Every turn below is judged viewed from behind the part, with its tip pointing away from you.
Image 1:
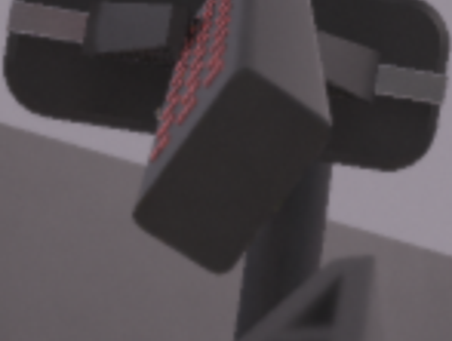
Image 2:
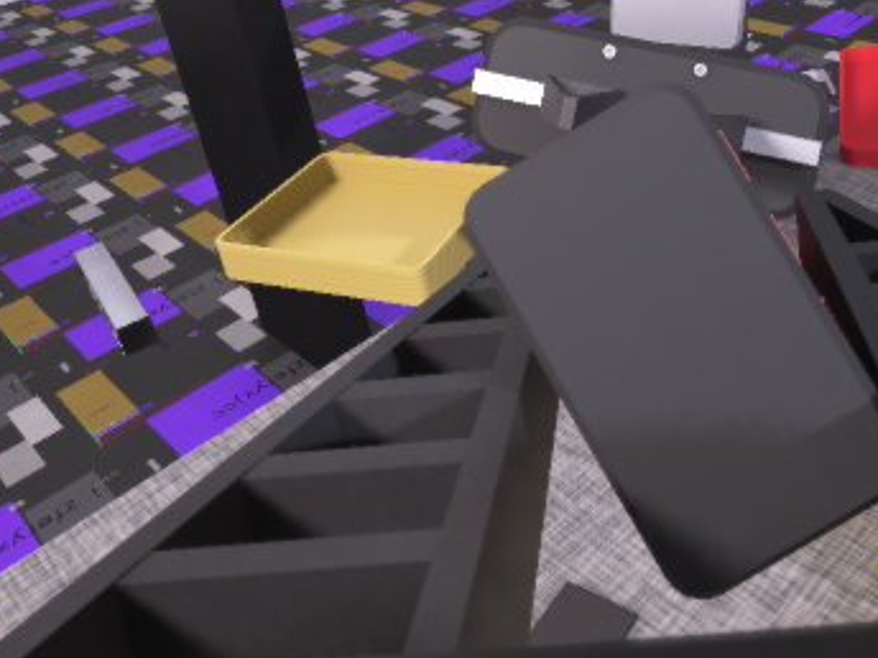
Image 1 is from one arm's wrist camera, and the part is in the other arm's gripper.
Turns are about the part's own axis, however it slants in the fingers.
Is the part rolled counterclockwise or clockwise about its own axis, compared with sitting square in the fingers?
Counterclockwise

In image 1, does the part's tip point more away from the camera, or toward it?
Toward
